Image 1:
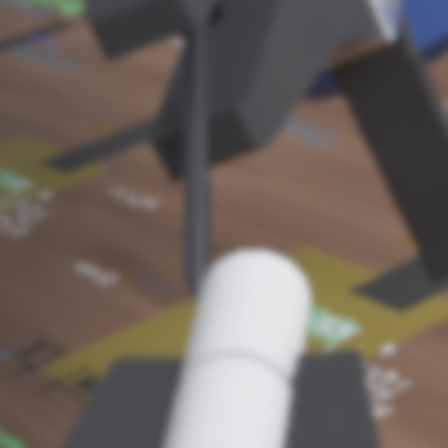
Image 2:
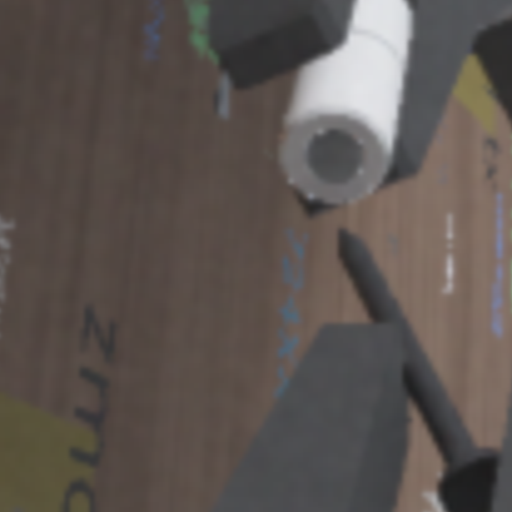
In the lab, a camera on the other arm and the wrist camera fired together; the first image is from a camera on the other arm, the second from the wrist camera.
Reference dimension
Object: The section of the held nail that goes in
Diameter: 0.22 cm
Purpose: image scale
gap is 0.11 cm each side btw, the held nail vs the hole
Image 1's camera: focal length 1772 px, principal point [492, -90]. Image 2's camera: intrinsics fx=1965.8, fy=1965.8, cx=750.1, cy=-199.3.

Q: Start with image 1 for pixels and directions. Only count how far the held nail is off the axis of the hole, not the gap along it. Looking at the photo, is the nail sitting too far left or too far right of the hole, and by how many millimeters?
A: Too far left, 4 mm

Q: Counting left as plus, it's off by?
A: 4 mm

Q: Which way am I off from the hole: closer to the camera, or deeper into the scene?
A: Deeper into the scene.

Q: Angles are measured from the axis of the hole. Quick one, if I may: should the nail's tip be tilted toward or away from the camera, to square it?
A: Toward

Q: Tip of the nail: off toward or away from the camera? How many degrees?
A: Away, 17°

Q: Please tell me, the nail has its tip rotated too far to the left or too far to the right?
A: Too far to the right.

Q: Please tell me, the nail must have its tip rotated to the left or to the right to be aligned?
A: To the left.
